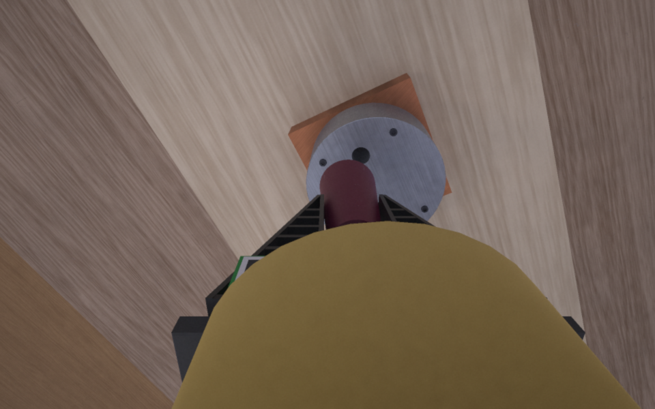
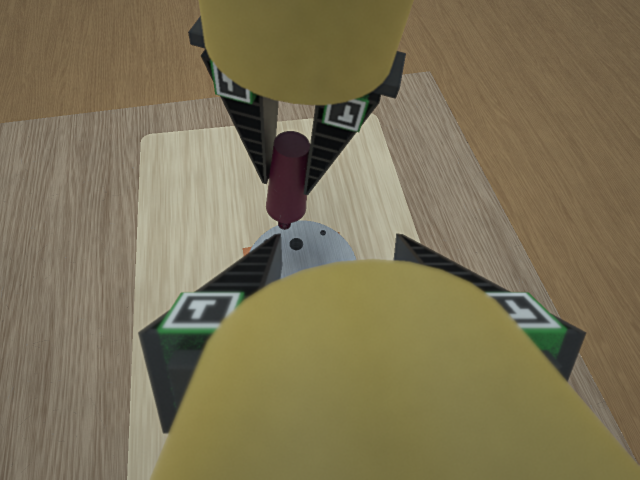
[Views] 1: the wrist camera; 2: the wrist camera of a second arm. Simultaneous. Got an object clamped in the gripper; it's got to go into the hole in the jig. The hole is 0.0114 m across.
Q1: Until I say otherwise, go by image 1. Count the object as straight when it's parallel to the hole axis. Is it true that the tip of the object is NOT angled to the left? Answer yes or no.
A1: no
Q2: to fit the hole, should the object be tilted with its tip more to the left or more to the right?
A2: right
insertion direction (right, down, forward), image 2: [-0.05, 0.44, 0.90]
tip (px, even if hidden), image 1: (345, 171)
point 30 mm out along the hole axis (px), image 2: (296, 226)
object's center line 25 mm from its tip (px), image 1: (347, 187)
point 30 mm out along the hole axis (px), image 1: (362, 175)
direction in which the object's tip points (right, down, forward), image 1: [0.00, -0.41, 0.91]
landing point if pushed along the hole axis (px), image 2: (285, 240)
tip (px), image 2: (284, 224)
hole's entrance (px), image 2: (296, 244)
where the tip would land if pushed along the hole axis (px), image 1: (345, 154)
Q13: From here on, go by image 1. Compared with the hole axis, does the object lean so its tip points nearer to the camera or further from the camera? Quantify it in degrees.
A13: 4 degrees further
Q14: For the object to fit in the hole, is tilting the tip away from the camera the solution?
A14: No
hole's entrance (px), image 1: (360, 155)
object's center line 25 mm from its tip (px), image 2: (286, 204)
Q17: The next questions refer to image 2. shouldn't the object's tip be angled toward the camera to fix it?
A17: no
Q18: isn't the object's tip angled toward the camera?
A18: yes
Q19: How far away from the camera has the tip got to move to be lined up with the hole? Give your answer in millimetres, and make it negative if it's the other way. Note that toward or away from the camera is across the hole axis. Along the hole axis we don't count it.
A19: -3.3
